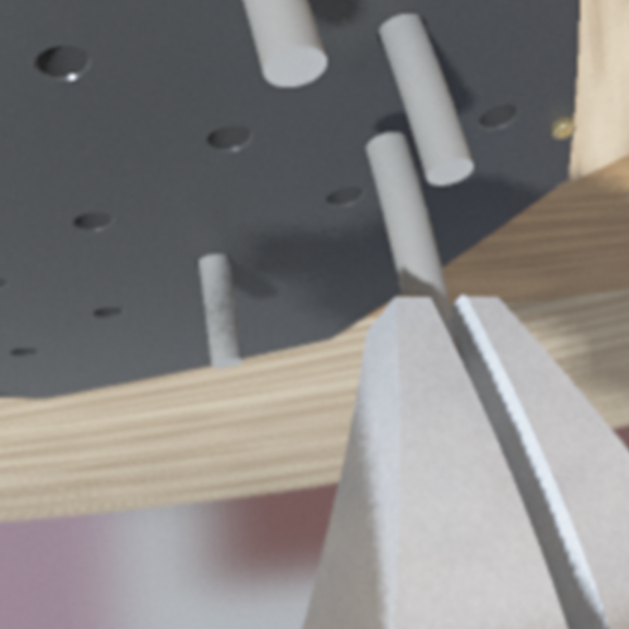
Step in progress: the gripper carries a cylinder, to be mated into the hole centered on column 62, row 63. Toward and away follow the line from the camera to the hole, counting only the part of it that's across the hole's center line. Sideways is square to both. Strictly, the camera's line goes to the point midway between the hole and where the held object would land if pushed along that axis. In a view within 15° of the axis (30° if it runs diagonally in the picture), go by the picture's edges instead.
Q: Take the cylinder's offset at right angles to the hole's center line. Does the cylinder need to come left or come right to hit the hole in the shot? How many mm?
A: Left, 35.5 mm
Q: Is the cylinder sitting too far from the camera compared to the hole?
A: Yes
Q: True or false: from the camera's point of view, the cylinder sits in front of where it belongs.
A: False
